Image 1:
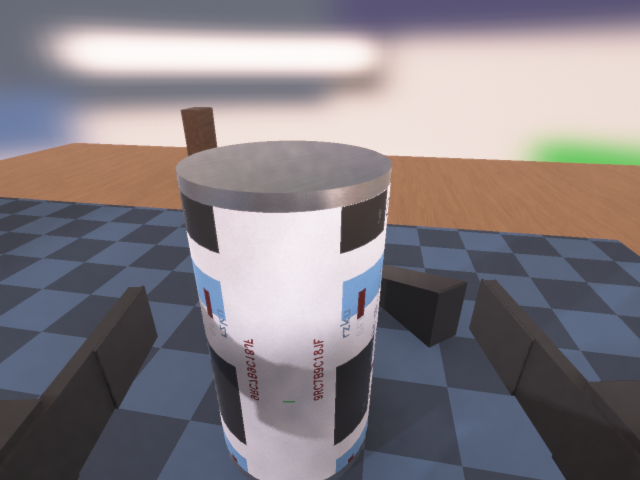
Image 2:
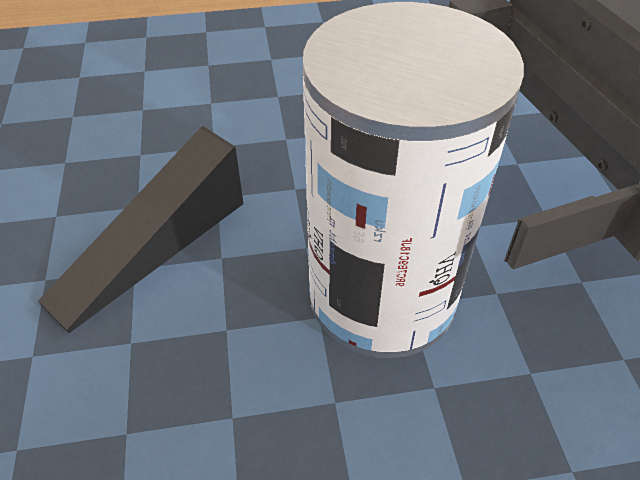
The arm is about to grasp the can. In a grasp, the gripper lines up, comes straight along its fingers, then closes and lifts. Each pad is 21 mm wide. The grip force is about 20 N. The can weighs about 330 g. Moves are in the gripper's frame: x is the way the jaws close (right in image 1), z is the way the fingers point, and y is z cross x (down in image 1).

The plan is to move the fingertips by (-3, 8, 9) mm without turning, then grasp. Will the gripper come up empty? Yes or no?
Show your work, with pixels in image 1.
Open fingertips: (157, 314) and (449, 308)
Their height above the table: 69 mm
Way in: clear.
The fingers overlap it by 24 mm from their tips.
Width at the pads: 62 mm
Once gripped, the pads press on it about 20° from head-on.
Weight: about 330 g
Center of mass: (292, 313)
The pads can hold that.
Answer: No

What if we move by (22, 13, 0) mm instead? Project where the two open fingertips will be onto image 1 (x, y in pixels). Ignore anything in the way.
(226, 341) and (529, 333)

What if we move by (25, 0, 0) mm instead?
(228, 310) and (546, 302)

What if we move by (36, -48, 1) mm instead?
(251, 161) and (635, 158)

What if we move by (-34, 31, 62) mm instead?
(145, 285) and (348, 281)
